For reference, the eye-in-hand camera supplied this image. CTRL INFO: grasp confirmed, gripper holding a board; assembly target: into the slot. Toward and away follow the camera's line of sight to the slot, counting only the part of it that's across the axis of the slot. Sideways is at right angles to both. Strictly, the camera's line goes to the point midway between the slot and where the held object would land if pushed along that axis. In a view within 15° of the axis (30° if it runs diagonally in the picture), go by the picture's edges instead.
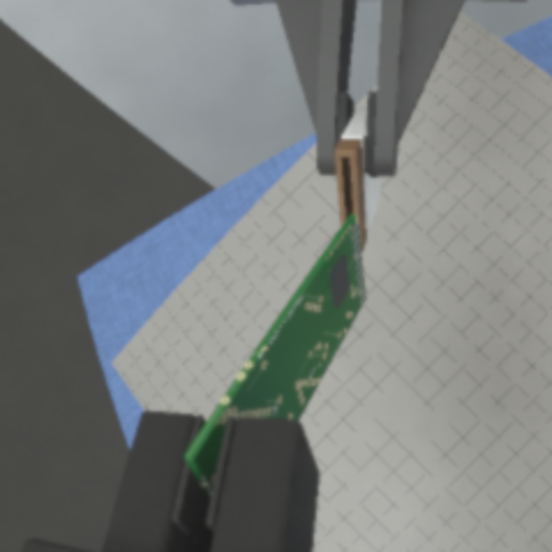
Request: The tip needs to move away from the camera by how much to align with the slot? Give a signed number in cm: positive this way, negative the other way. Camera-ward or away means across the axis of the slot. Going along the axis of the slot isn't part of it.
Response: -0.8
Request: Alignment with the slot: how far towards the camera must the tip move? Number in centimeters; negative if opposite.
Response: 0.8
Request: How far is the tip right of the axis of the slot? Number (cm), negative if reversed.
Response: 0.6
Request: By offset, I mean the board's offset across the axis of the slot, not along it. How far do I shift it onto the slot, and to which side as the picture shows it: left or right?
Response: 6 mm to the left
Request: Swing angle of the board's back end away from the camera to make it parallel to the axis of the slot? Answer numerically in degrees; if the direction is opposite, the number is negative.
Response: -8
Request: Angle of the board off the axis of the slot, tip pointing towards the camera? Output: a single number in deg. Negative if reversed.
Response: 8
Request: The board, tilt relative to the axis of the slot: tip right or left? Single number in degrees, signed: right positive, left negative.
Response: 10
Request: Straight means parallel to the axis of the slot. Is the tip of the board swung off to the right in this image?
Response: Yes.
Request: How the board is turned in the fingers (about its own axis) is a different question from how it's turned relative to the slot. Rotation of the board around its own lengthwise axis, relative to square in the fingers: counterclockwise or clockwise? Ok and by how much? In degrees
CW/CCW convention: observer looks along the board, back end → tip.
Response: 1° counterclockwise
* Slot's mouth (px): (348, 204)
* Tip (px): (359, 257)
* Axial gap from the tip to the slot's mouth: 0.8 cm
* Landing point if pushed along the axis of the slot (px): (364, 239)
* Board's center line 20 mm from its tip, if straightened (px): (342, 312)
